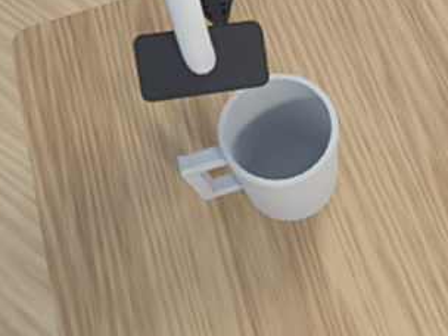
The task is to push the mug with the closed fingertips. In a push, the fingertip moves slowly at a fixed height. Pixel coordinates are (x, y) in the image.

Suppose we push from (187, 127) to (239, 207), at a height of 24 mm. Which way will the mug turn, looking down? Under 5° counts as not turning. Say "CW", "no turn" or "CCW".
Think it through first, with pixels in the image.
In the image, it goes mostly down.
The center of mass is at (276, 158). Projected to the push's height, it's at (279, 167).
The push's line passes left of the center of mass.
Pushing down, left of the center of mass, turns it counterclockwise.
Answer: CCW
